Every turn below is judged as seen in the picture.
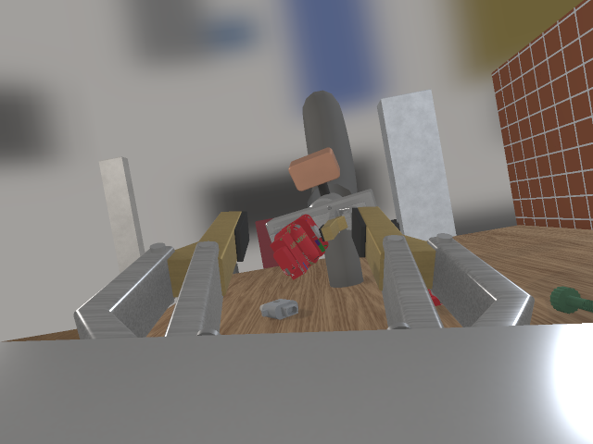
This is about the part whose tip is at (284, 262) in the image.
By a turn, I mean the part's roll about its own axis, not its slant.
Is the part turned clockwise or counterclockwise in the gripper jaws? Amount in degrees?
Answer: Counterclockwise, 16°
